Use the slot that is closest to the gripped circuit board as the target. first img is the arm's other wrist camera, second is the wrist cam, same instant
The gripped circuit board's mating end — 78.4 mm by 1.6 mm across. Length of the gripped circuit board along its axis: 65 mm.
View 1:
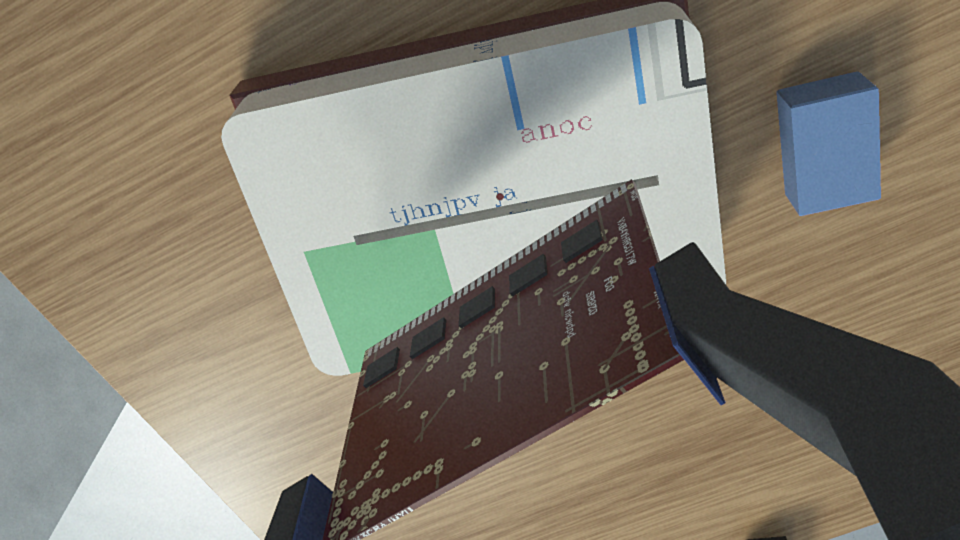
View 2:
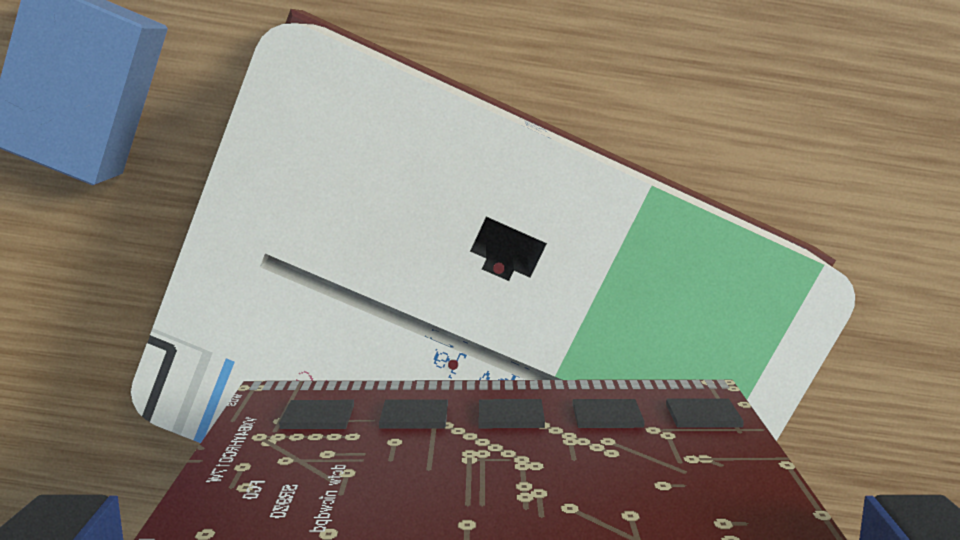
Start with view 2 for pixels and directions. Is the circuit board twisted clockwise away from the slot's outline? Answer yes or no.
No
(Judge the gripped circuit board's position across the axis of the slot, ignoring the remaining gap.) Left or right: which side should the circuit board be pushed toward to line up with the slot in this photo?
left
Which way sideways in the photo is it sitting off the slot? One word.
right
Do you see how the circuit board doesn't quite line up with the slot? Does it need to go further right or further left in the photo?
It needs to go further left.
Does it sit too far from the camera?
No.
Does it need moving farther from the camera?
Yes.
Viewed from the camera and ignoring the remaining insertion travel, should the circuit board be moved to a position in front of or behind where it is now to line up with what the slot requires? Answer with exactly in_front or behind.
behind
